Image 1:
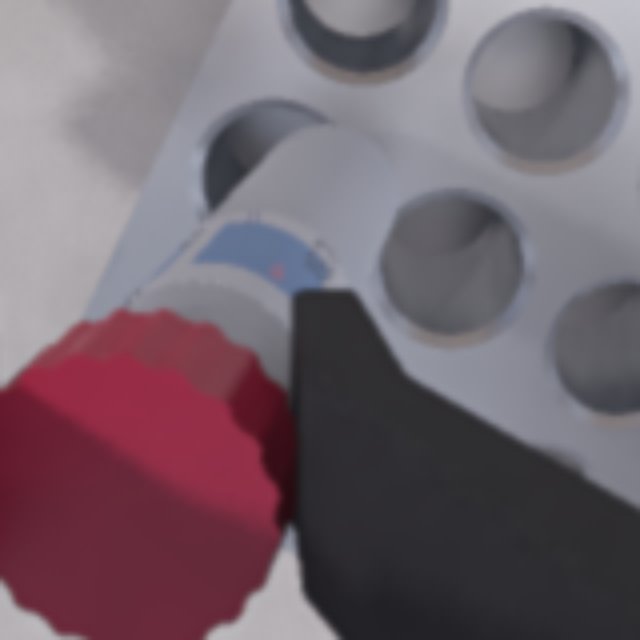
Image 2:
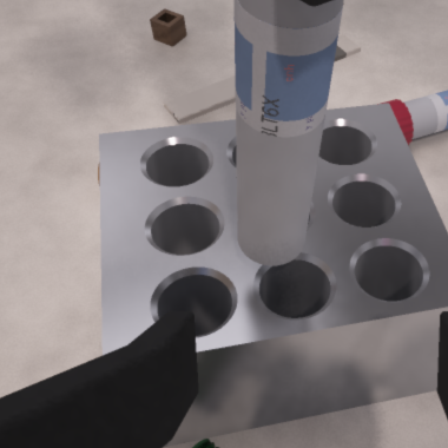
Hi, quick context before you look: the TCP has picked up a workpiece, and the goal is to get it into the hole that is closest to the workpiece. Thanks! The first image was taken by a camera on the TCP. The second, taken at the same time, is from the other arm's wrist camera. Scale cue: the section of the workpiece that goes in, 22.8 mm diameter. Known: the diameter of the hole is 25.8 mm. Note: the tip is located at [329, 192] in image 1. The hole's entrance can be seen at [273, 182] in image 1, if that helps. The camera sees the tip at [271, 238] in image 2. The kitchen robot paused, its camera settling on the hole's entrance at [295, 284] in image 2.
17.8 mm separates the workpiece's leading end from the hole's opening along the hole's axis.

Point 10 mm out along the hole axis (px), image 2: [295, 267]
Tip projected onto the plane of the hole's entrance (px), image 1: [330, 169]
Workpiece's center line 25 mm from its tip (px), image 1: [305, 229]
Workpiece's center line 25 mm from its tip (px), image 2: [274, 193]
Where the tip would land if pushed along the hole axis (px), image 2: [272, 269]
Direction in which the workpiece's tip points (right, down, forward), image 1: [0.22, -0.21, 0.95]
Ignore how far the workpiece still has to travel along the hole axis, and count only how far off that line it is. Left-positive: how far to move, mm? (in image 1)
10.1 mm
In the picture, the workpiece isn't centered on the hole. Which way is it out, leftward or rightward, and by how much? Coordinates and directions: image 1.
Rightward, 10.1 mm
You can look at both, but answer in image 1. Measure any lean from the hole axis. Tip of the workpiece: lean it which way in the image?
Left
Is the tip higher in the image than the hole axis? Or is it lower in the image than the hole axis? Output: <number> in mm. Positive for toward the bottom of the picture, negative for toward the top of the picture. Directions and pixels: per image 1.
-2.5
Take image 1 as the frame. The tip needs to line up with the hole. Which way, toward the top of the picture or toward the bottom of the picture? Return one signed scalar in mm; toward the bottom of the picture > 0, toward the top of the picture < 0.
2.5
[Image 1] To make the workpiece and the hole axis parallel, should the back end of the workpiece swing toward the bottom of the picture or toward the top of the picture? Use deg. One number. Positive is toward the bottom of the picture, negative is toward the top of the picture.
0
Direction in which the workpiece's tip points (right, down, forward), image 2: [-0.14, 0.51, 0.85]
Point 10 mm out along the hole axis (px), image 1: [270, 195]
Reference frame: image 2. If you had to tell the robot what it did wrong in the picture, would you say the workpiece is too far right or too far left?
I'd say it's too far left.
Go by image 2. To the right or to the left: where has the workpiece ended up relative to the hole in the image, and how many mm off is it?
To the left, 7.8 mm
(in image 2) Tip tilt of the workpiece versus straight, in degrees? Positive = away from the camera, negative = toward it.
+6°
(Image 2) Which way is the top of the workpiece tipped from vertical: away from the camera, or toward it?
toward
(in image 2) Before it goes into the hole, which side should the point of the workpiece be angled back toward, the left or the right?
It should be angled back toward the right.
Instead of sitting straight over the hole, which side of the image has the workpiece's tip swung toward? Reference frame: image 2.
Left
